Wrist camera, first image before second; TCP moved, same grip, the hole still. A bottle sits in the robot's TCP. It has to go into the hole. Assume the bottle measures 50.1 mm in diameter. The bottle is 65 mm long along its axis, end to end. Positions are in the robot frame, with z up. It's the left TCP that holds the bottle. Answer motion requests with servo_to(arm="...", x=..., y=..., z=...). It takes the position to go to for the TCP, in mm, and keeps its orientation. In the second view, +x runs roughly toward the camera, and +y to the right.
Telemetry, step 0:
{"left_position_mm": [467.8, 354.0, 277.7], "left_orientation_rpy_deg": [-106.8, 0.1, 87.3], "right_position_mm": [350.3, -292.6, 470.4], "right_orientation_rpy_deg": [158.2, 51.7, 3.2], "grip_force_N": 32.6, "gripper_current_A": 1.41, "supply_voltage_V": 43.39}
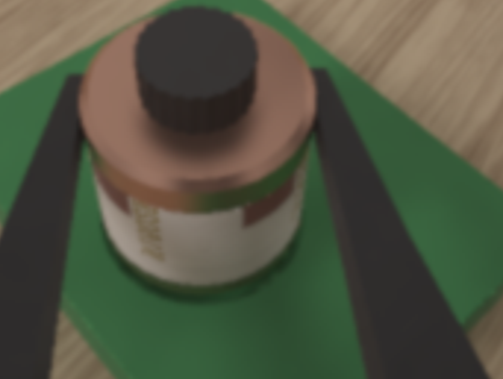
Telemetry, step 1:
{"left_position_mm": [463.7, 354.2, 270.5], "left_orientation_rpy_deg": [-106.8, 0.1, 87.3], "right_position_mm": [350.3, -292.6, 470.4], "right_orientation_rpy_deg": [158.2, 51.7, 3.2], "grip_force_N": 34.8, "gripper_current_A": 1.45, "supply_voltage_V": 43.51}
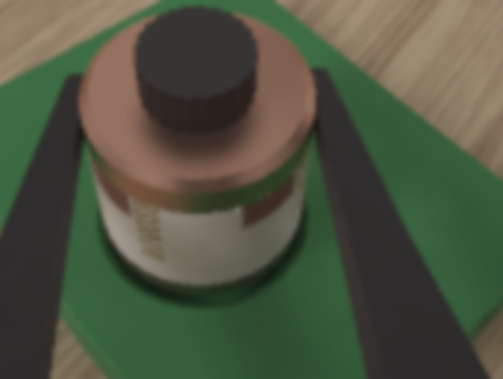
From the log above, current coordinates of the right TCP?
[350.3, -292.6, 470.4]
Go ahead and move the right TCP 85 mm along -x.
servo_to(arm="right", x=265.3, y=-292.6, z=470.4)
